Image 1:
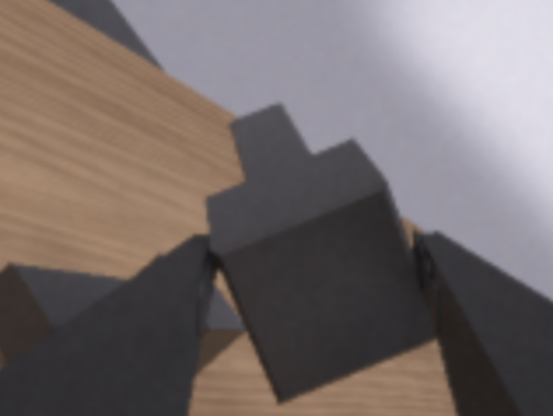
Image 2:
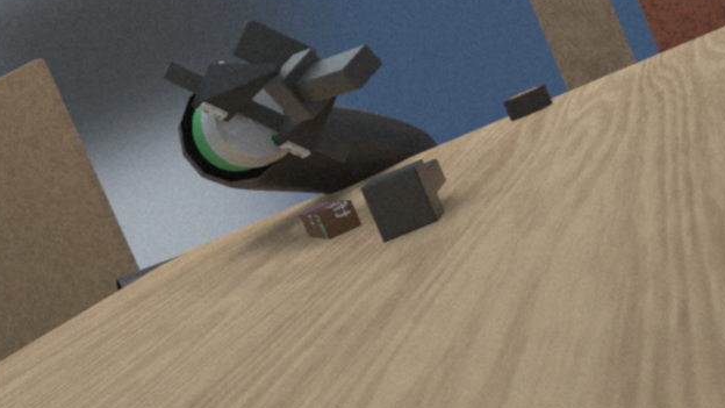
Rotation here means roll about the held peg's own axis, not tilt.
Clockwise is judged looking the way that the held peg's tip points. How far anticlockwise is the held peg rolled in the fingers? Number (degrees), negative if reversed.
20
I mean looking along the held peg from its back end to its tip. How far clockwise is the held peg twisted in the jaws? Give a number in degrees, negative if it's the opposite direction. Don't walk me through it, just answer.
-20
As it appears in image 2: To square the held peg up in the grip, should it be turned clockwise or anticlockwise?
anticlockwise
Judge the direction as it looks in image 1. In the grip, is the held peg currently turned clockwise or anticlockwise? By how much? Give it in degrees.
20° anticlockwise
